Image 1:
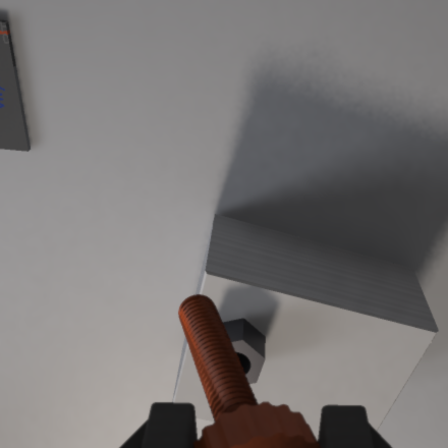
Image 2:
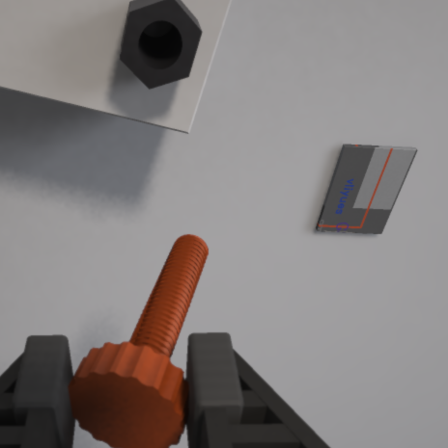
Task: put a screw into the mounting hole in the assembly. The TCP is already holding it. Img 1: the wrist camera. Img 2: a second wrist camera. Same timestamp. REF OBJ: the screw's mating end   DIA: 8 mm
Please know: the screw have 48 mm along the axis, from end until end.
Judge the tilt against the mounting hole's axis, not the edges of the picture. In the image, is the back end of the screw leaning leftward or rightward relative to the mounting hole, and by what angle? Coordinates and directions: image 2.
Leftward, 16.8°

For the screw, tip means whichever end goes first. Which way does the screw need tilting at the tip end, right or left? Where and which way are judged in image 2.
Left

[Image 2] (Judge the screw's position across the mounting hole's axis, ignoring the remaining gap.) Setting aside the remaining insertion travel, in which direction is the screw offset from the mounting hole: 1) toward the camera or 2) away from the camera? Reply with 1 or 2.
2

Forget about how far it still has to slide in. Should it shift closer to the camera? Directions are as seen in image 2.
Yes

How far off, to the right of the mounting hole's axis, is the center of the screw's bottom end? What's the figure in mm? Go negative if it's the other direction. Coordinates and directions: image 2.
1
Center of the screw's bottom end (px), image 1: [196, 310]
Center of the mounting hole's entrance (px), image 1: [234, 365]
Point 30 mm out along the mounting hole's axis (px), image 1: [229, 441]
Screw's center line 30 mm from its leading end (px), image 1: [232, 403]
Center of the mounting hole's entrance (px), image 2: [160, 45]
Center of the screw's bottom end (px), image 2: [190, 249]
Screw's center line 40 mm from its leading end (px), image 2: [137, 379]
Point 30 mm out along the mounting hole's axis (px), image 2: [166, 91]
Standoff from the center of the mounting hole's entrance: 26 mm
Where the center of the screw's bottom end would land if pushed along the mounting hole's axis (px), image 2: [183, 194]
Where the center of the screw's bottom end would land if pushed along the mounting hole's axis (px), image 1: [206, 252]

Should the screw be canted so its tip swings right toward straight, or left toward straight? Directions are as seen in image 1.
Right

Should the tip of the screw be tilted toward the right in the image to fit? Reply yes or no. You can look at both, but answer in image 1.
yes

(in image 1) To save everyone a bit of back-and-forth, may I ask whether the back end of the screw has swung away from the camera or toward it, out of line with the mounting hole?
Toward

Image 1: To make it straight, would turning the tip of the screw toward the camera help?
Yes
